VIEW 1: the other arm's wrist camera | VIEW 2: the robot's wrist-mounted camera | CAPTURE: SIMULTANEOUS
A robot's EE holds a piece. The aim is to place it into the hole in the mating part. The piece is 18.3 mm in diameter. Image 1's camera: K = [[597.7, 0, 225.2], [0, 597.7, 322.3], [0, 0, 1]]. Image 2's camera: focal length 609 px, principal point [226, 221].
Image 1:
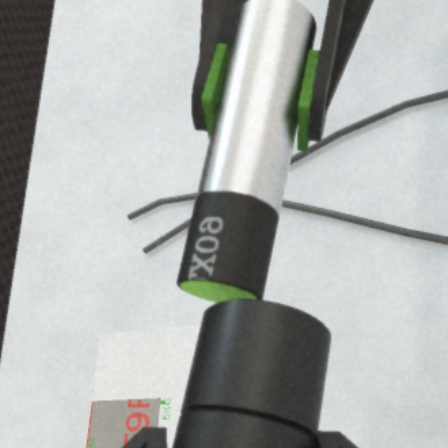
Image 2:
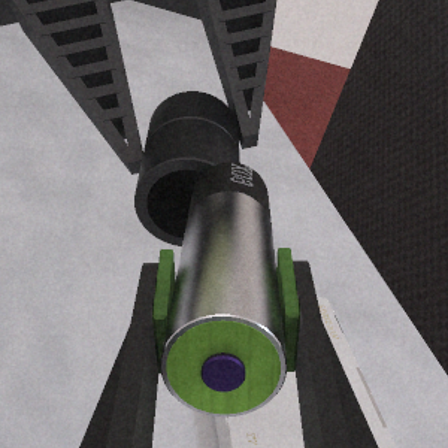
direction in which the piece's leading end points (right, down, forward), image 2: [0.02, -0.41, 0.91]
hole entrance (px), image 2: [188, 205]
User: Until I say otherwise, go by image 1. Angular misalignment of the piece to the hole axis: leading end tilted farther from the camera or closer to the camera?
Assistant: farther
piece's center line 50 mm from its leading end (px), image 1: [264, 81]
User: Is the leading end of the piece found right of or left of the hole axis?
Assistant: left
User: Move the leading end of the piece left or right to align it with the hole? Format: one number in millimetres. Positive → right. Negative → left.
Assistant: 11.1
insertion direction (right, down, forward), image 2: [-0.01, -0.58, 0.81]
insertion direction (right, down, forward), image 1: [-0.20, 0.90, -0.38]
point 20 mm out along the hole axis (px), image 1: [282, 245]
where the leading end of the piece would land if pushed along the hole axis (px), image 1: [215, 311]
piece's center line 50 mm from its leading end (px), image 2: [225, 312]
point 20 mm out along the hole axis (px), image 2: [184, 255]
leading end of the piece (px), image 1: [219, 294]
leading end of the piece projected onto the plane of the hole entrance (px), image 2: [230, 189]
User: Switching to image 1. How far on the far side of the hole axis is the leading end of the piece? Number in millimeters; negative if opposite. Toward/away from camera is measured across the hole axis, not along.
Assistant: -3.0
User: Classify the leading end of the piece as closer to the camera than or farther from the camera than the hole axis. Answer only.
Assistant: closer
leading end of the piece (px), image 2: [230, 197]
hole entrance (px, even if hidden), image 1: [266, 327]
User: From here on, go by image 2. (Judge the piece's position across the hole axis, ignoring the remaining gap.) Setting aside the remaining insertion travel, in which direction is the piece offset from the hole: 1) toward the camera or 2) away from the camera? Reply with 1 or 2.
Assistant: 1
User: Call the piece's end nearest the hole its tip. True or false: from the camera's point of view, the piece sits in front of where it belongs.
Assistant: True
